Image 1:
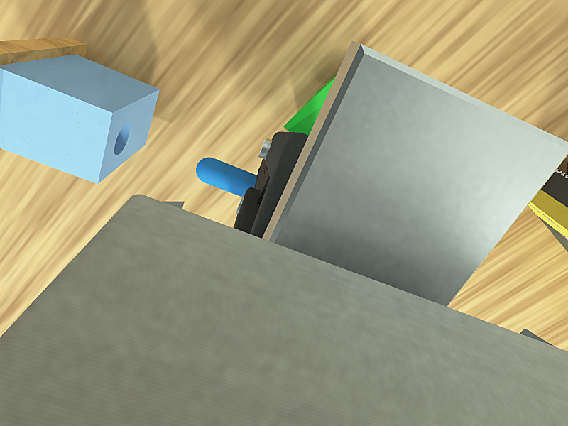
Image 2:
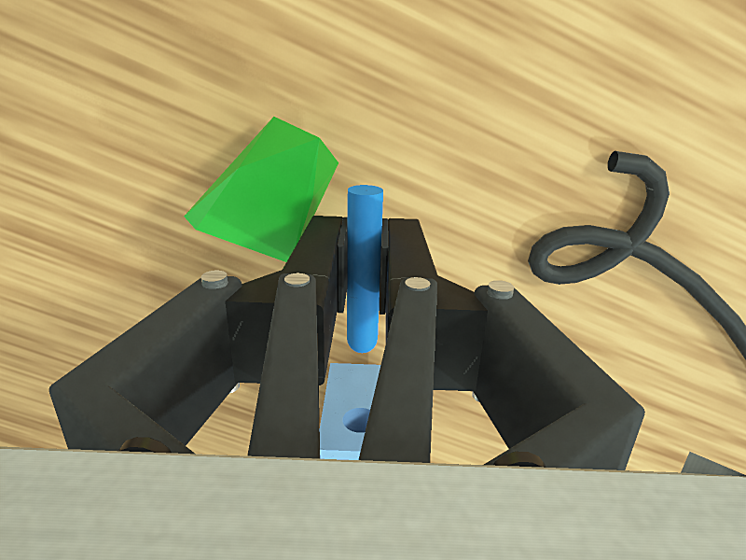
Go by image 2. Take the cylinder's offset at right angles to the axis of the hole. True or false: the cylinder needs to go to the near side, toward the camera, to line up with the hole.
True

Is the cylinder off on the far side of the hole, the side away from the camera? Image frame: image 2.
Yes

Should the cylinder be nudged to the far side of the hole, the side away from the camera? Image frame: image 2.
No
